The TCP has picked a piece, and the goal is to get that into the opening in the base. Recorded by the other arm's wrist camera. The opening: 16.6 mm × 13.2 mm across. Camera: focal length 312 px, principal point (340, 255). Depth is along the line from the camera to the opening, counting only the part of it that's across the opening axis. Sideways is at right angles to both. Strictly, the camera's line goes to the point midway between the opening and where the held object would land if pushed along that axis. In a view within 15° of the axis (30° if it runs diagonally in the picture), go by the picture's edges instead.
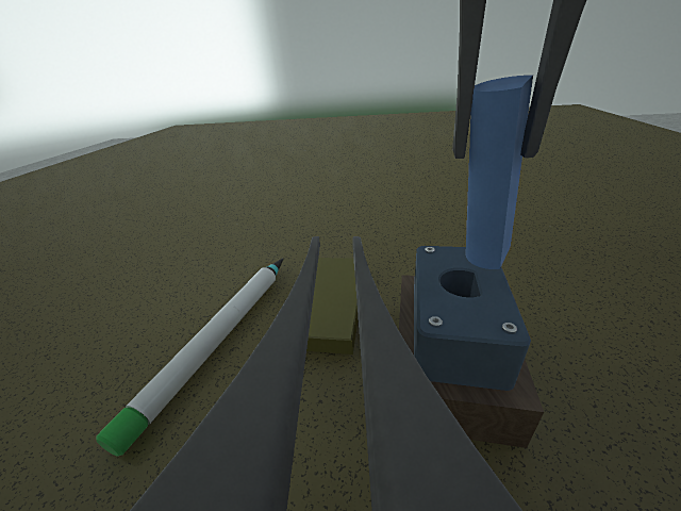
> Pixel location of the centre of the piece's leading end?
(490, 254)
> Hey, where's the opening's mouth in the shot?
(463, 281)
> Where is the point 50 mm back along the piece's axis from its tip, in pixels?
(505, 95)
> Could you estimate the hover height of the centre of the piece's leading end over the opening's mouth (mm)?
12.2 mm
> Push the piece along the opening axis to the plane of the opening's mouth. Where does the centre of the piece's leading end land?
(484, 283)
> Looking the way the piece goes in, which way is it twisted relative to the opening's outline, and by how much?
Clockwise, 25°
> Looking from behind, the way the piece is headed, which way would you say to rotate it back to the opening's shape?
Counterclockwise.
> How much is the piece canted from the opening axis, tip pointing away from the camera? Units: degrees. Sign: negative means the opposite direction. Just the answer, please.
+5
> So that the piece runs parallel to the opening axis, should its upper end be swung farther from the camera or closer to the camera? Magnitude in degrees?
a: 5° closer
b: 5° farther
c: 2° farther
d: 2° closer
b
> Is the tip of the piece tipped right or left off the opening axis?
Right
